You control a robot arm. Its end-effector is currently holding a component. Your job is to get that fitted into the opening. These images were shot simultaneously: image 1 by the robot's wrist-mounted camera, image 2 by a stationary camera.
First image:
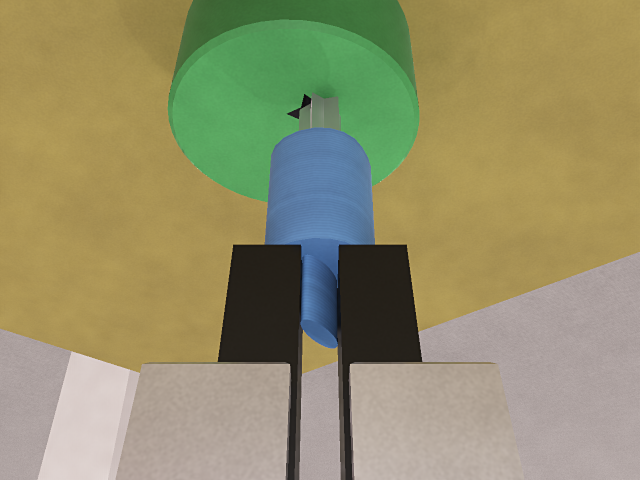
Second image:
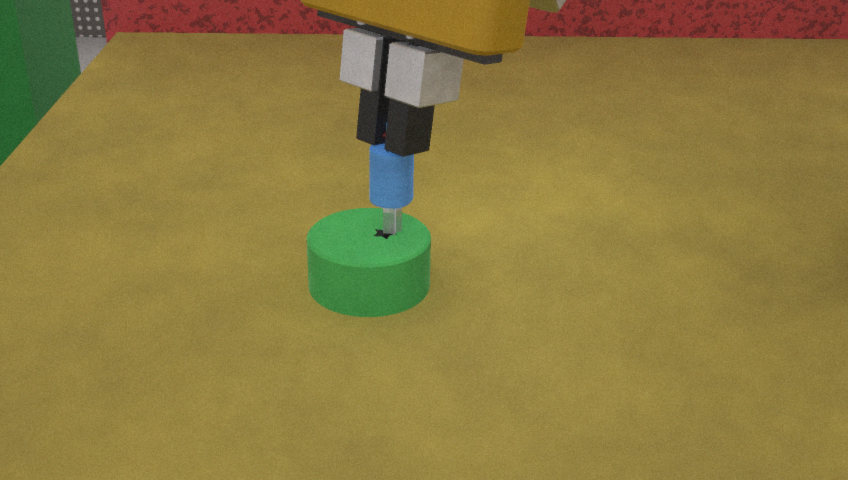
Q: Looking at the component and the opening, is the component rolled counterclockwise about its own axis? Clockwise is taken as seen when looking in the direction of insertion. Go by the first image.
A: yes
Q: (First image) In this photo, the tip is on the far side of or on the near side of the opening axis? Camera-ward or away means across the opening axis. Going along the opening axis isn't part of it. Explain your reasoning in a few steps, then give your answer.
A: The first image: tip at (321, 107), opening at (313, 113)
The second image: tip at (391, 230), opening at (384, 233)
Let g be the gap along the axis, d the offset away from the first image's camera, and s the offset to the right in the first image
s ≈ 2.2 mm
In the first image it looks -1.8 mm out along the axis: 0.69 g + 0.73 d - 0.01 s = -1.8
In the second image it looks 1.3 mm out along the axis: 0.88 g - 0.33 d - 0.33 s = 1.3
Solving: g = 1.0 mm, d = -3.4 mm
Answer: near side
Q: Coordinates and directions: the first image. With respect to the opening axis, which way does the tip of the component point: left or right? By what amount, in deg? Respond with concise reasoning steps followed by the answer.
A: Tip at (321, 107)
50 mm back along its center line: (320, 267)
If it were straight, that would be at (320, 266)
The difference has a component of 0.0 px right
At about 4.58 px/mm, that's 0.0 / 4.58 = 0.0 mm
Its back end leans asin(0.0 / 50) = 0° that way
Answer: 0 degrees
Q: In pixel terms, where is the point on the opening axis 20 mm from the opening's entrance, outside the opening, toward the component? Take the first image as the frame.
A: (312, 169)
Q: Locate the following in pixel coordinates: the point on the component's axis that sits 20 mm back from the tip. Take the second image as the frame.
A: (391, 199)
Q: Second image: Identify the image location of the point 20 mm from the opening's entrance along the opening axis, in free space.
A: (384, 201)
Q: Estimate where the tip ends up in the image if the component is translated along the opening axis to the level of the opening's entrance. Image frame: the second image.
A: (391, 232)
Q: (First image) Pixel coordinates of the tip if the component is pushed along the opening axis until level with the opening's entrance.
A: (321, 104)
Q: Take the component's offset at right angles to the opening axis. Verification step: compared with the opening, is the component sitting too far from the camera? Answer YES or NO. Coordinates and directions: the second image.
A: YES
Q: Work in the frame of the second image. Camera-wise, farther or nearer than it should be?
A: Farther
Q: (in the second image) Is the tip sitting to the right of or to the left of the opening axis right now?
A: right
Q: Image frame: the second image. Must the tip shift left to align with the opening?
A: yes
